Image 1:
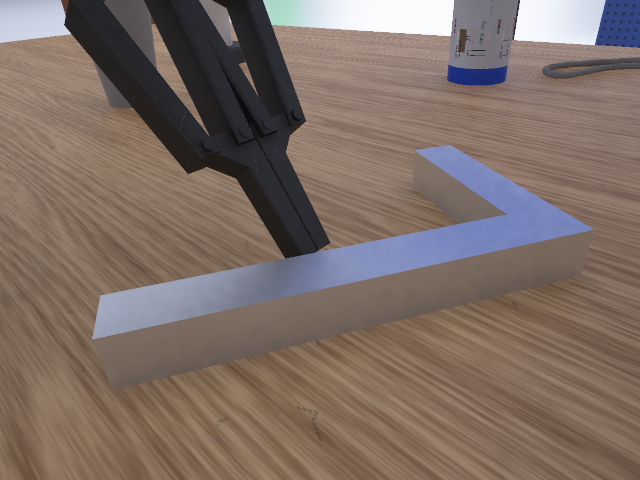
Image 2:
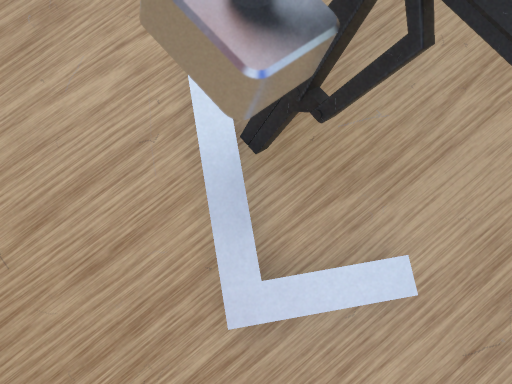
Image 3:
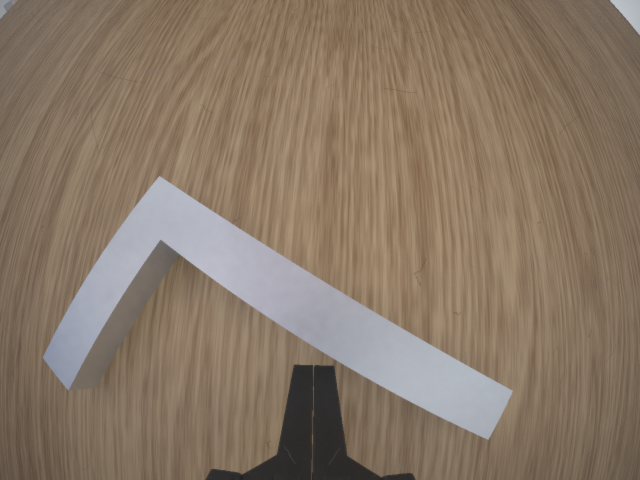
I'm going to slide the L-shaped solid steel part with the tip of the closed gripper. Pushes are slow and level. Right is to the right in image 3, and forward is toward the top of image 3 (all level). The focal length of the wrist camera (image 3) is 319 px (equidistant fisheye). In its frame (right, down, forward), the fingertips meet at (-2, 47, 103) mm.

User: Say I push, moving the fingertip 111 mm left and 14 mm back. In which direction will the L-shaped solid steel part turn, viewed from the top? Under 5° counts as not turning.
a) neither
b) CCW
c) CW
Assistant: c

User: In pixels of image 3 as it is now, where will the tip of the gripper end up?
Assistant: (59, 376)

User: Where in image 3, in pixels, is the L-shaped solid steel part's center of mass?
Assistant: (237, 312)

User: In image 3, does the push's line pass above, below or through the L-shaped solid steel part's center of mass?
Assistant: Below it

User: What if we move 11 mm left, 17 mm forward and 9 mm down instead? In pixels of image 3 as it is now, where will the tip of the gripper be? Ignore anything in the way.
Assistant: (285, 329)

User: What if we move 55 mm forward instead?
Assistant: (314, 227)

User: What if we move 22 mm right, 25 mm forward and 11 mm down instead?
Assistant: (369, 307)
